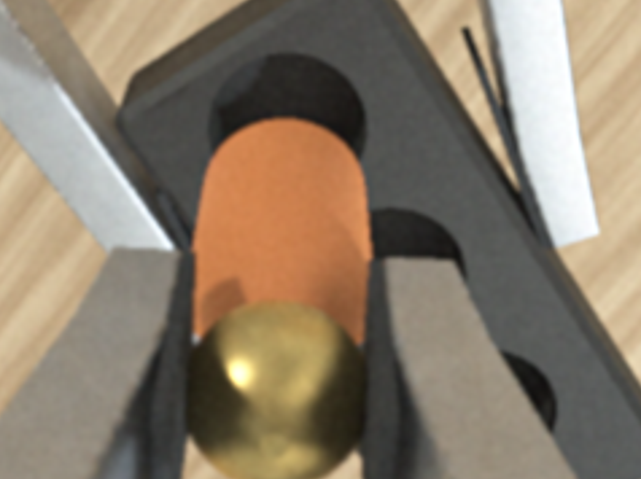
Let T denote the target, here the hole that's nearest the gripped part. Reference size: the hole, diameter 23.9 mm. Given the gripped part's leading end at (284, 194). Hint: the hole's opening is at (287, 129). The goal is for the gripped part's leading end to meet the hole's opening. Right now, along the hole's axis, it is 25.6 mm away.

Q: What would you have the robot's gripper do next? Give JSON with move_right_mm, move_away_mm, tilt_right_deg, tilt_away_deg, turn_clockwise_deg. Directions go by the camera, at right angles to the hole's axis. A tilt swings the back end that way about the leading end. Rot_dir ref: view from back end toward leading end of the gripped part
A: {"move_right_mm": 0.1, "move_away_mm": 0.1, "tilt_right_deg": 0, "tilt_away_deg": 0, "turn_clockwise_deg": 0}
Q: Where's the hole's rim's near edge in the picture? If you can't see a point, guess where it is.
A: (291, 52)
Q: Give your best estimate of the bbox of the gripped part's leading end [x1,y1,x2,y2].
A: [207, 122, 360, 263]
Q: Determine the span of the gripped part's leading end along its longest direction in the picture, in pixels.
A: 153 px
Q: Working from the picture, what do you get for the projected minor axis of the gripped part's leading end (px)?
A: 141 px
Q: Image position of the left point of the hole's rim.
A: (207, 126)
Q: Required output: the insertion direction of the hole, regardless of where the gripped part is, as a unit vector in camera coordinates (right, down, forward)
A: [0.04, -0.44, 0.90]
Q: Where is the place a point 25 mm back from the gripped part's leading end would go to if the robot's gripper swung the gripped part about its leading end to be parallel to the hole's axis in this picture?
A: (280, 275)
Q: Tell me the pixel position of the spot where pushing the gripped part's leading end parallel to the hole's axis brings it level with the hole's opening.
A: (287, 129)
